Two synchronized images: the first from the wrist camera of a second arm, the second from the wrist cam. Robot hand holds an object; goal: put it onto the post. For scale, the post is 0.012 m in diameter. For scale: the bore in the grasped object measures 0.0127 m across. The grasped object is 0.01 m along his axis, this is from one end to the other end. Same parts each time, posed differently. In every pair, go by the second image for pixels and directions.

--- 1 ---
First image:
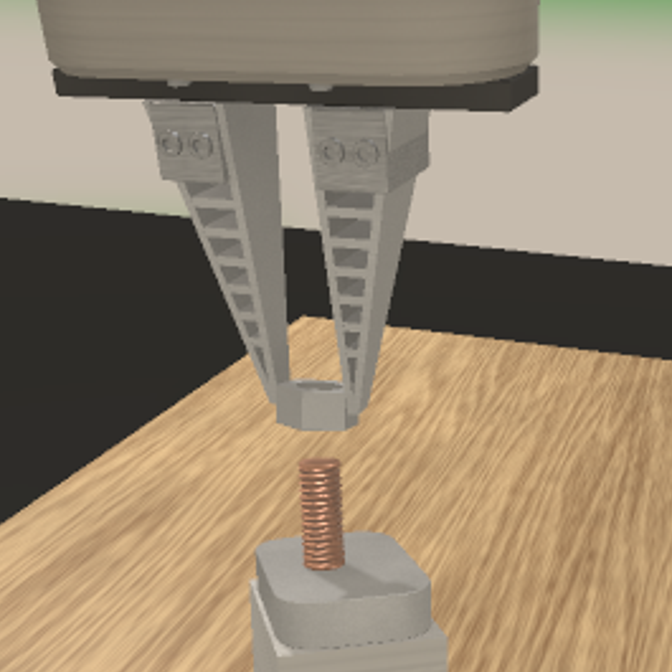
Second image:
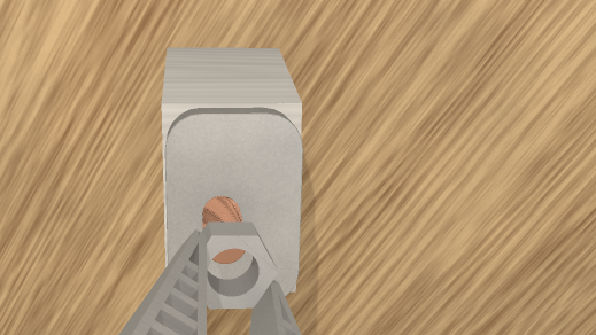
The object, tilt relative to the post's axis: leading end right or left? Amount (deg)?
Left, 3°
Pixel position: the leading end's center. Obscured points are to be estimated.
[228, 256]
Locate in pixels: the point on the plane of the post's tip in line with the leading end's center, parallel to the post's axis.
[226, 243]

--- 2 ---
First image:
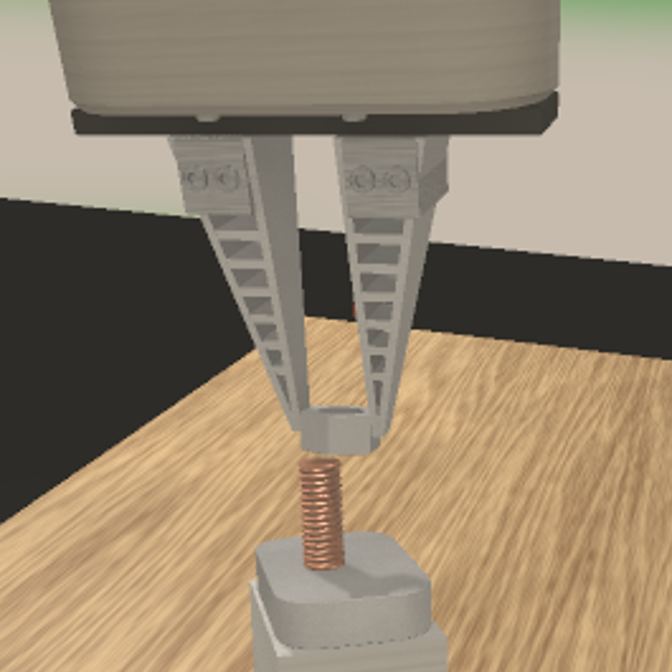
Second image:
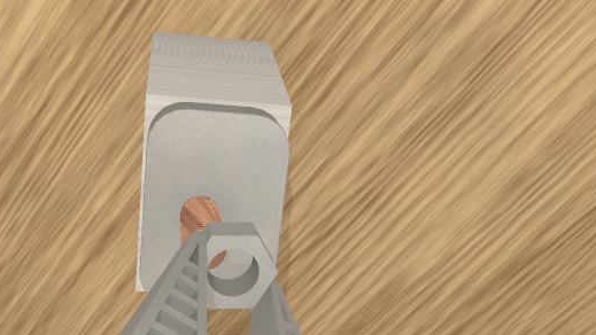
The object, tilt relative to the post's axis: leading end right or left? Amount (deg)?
Left, 2°
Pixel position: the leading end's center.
[228, 256]
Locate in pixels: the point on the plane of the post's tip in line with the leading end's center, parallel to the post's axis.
[227, 252]

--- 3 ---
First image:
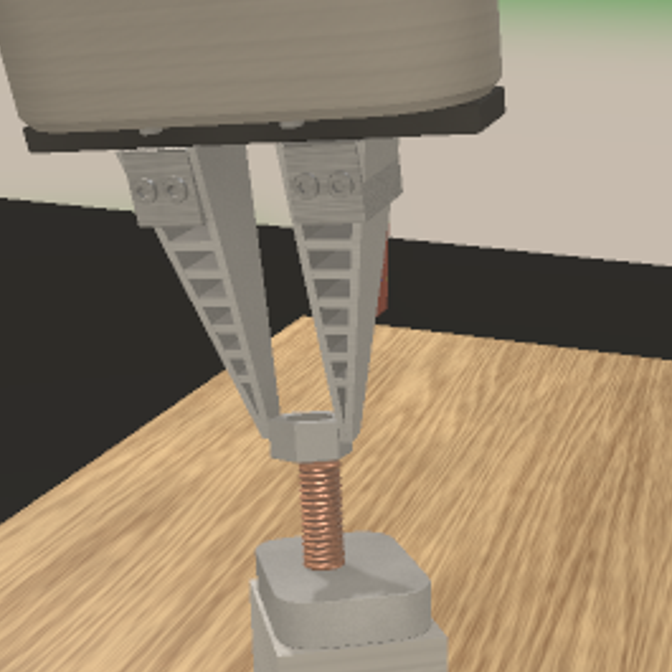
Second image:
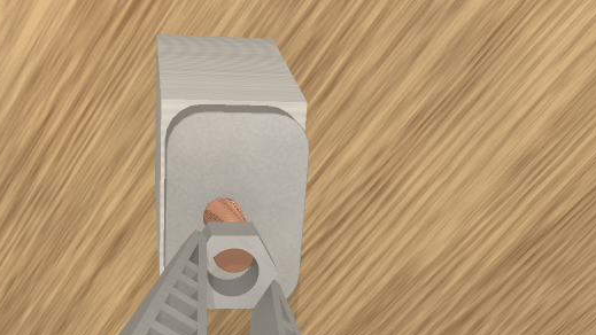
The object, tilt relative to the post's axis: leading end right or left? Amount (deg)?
0°
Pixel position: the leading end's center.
[228, 256]
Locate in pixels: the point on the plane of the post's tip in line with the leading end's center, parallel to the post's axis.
[227, 254]

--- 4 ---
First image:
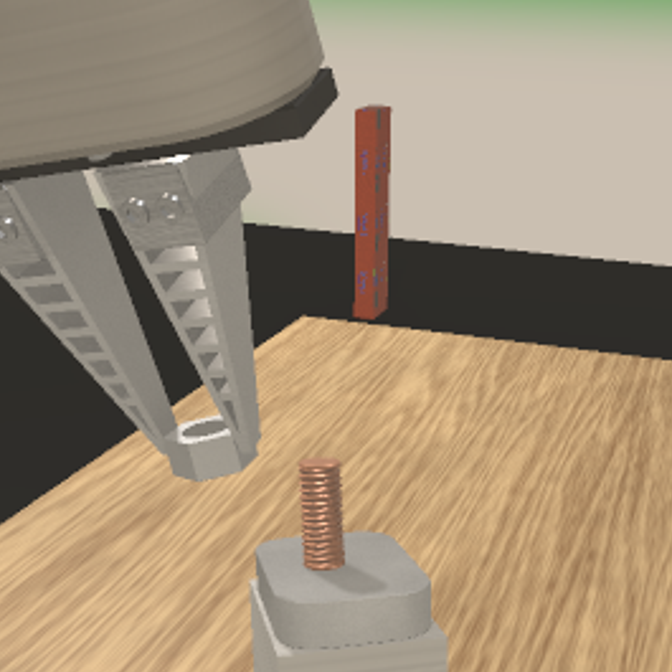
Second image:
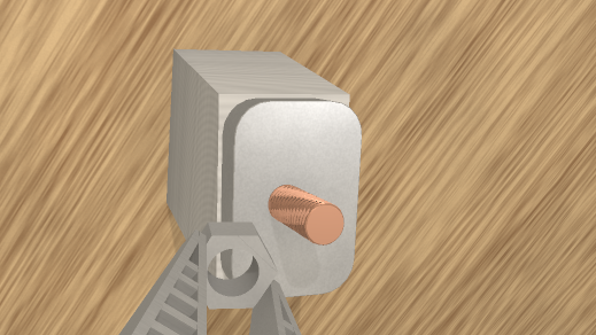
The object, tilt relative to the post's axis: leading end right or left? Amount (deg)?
Right, 10°
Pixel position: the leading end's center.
[228, 256]
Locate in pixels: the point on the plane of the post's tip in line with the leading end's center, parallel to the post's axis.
[226, 254]
